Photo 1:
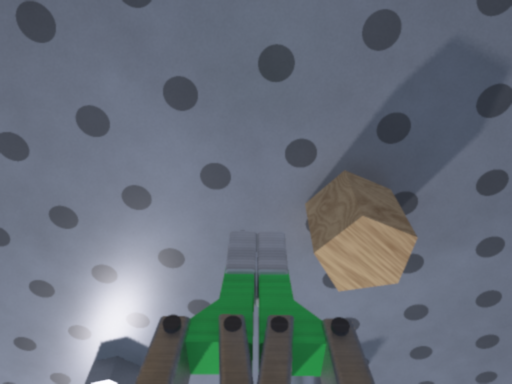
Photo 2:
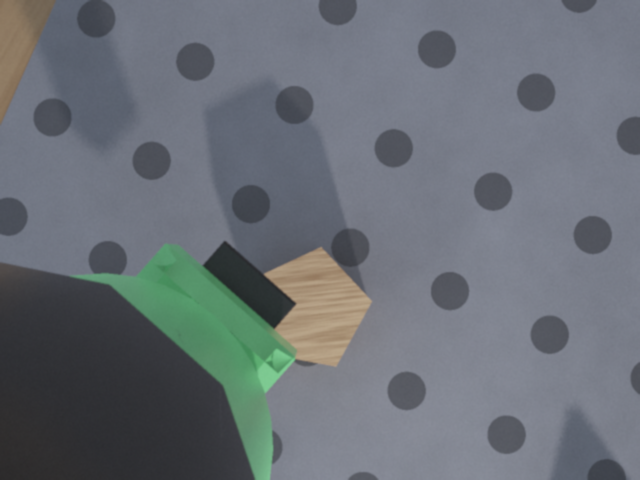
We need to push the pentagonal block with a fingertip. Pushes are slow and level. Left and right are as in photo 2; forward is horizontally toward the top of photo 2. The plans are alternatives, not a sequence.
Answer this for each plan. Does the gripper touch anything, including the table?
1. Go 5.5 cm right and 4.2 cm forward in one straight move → No
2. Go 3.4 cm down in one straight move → No
